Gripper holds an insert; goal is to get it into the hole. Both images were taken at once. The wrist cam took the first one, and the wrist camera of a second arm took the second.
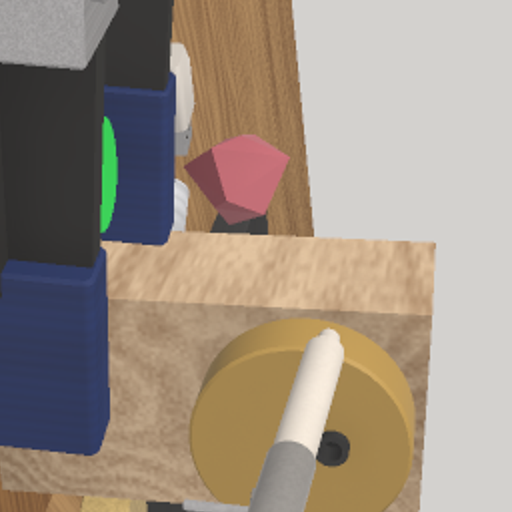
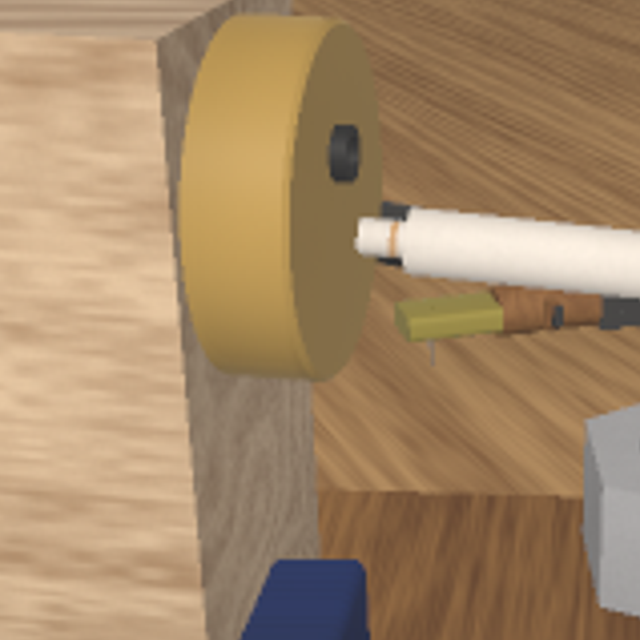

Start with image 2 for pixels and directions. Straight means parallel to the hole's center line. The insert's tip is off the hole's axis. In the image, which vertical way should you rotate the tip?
Down
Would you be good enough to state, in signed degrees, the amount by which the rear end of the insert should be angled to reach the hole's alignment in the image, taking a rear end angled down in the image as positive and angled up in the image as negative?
-3°
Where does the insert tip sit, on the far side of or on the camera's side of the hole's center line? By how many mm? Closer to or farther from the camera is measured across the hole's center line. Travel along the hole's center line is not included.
camera's side, 27.5 mm
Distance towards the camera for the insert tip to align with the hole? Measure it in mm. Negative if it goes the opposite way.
-27.5
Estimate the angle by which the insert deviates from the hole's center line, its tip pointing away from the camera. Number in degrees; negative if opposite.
-5
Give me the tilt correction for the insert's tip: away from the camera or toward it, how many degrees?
Away from the camera, 5°
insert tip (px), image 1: (329, 337)
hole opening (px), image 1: (331, 451)
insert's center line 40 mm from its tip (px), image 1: (286, 475)
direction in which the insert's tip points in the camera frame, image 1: [0.22, -0.55, 0.81]
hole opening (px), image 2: (353, 154)
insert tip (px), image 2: (360, 235)
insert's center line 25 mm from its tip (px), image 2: (602, 261)
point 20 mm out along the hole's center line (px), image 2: (518, 163)
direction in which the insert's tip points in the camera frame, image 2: [-0.99, -0.11, 0.01]
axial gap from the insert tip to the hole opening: 8.2 mm
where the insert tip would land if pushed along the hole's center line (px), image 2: (282, 230)
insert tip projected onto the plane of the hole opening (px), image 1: (333, 316)
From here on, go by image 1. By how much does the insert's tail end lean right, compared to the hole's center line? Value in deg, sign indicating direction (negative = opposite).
-3
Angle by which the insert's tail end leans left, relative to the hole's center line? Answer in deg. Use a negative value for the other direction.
3
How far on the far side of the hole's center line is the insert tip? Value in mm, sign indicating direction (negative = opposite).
-28.6
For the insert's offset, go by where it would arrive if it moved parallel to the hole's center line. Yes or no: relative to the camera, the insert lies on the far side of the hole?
No
